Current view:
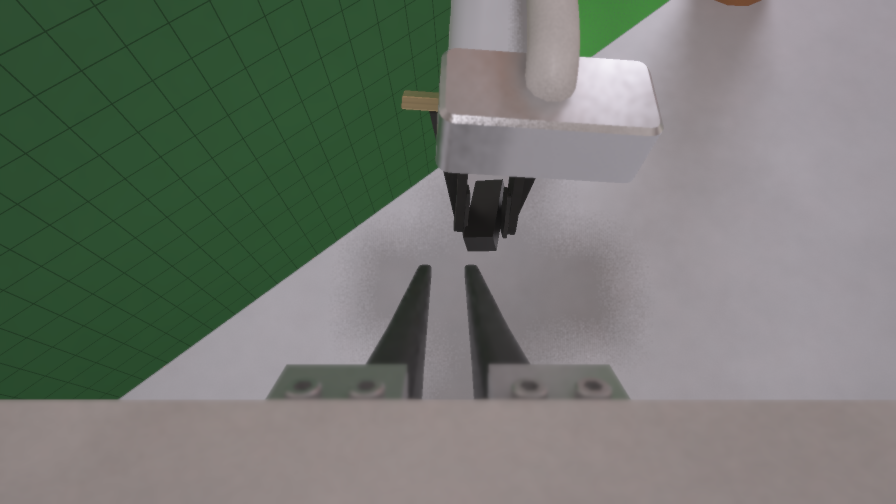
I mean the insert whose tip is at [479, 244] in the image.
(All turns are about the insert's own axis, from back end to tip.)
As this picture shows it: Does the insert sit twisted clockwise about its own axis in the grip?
no
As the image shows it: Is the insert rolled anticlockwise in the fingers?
yes
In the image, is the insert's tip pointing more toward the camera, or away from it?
toward
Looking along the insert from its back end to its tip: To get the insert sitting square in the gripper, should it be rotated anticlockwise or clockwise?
anticlockwise
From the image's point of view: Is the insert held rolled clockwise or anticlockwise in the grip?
anticlockwise
